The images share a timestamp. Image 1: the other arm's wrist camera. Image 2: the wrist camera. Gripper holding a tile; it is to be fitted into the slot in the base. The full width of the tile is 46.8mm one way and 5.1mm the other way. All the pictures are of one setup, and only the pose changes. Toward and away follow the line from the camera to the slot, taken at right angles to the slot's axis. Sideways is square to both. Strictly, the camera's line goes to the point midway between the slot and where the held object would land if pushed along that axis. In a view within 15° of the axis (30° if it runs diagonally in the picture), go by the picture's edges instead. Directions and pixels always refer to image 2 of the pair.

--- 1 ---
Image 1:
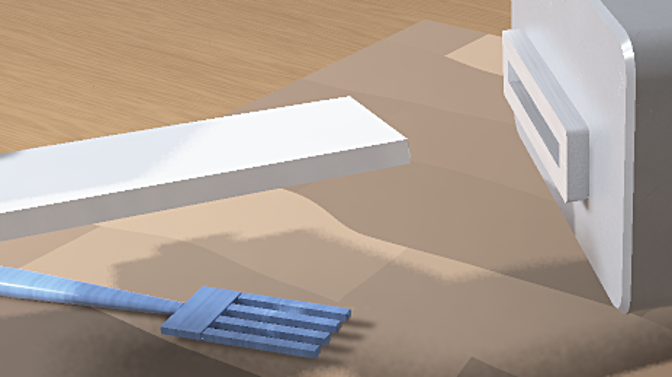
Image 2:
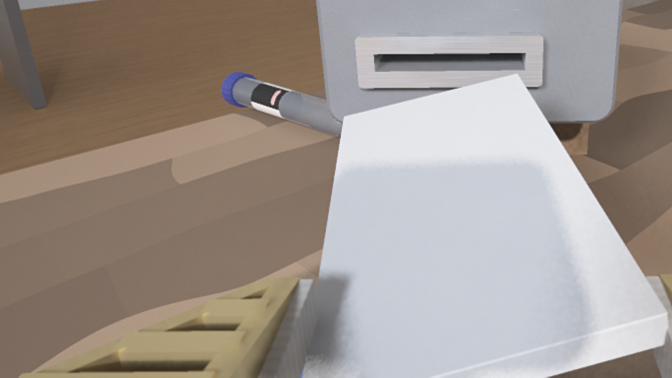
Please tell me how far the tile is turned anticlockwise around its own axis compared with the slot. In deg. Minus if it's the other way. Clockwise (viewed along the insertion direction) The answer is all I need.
+12
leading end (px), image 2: (433, 103)
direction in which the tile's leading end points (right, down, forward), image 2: [-0.14, -0.37, 0.92]
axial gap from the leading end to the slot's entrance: 32.4 mm

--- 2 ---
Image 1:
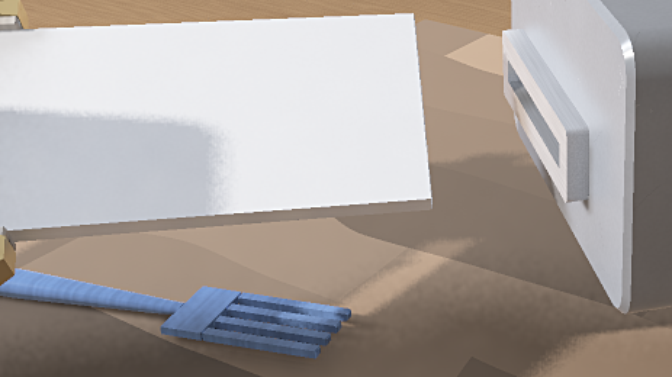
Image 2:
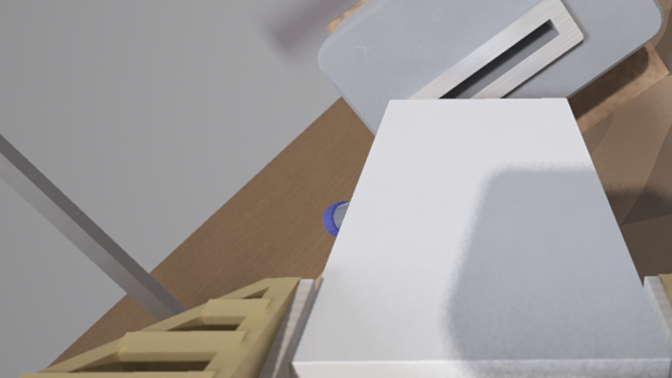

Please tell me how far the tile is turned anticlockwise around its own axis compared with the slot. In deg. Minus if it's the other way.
-35

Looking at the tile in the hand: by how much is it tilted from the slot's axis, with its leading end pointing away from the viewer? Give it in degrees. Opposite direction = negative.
-2
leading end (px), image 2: (478, 107)
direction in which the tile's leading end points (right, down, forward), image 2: [0.00, -0.36, 0.93]
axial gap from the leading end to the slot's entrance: 22.4 mm

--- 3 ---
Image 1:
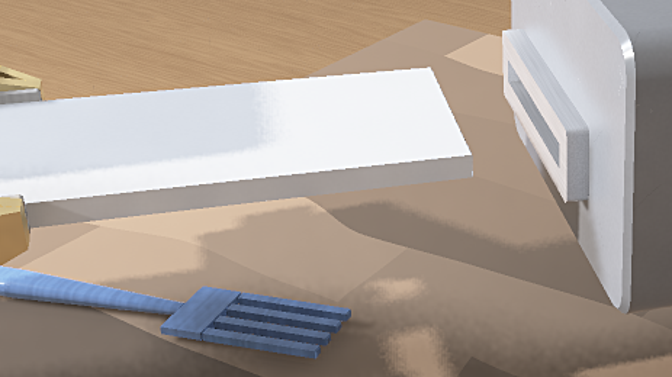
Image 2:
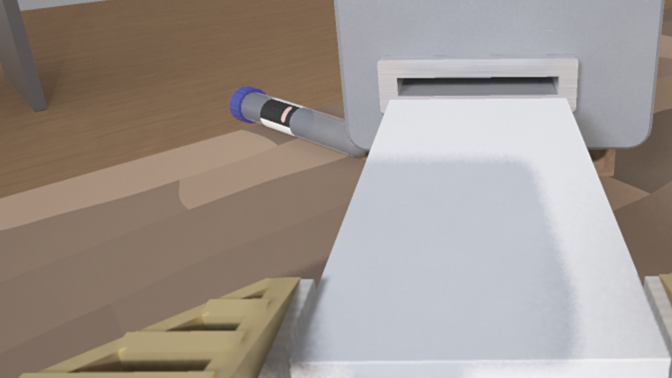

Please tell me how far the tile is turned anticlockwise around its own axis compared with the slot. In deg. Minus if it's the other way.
0

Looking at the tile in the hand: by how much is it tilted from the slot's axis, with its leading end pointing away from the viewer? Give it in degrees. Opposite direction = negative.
0
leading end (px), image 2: (478, 107)
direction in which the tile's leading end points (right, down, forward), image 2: [0.00, -0.36, 0.93]
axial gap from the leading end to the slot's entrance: 17.7 mm

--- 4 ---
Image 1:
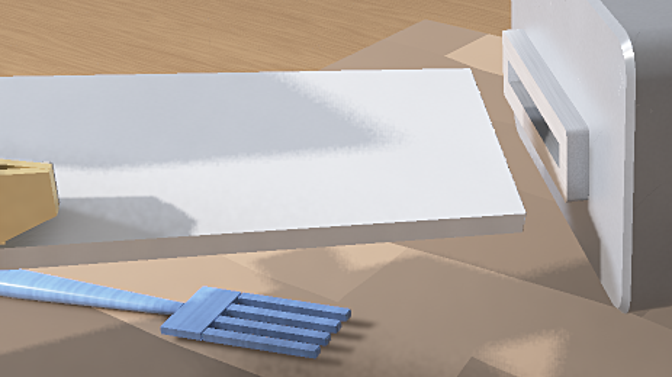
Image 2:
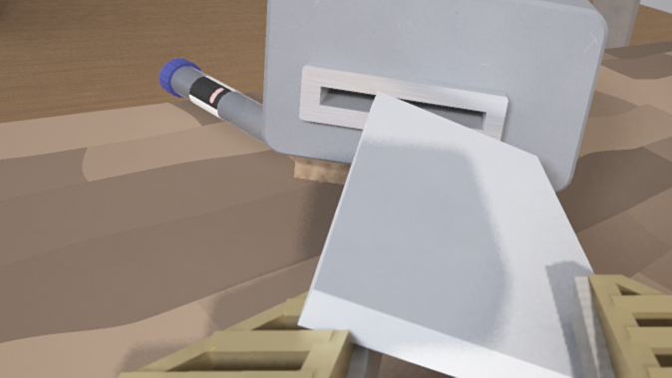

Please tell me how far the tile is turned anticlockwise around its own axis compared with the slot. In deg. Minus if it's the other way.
-15

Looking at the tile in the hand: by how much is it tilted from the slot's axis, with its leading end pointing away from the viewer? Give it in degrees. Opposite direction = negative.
+6
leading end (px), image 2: (455, 132)
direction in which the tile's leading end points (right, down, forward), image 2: [-0.08, -0.27, 0.96]
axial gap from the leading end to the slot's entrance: 11.4 mm

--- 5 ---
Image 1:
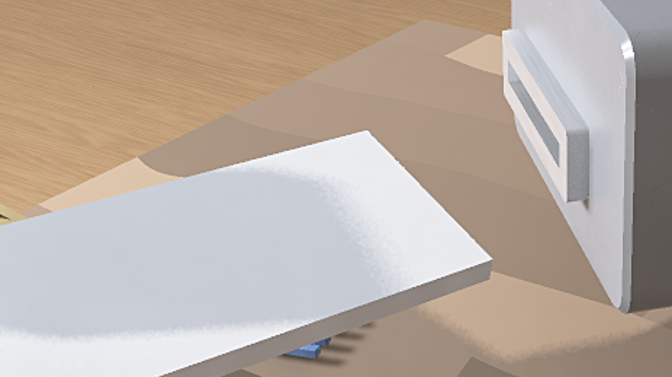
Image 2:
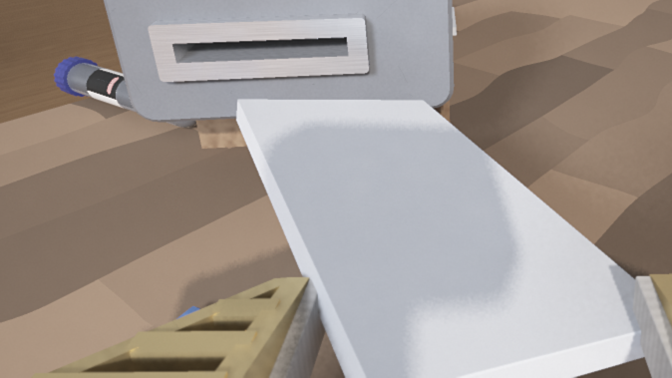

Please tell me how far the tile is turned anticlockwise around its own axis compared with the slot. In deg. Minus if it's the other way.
-12

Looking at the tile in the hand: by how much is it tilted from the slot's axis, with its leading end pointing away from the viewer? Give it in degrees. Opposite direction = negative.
+11
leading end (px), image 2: (336, 109)
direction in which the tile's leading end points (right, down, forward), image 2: [-0.47, -0.35, 0.81]
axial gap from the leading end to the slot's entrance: 26.9 mm
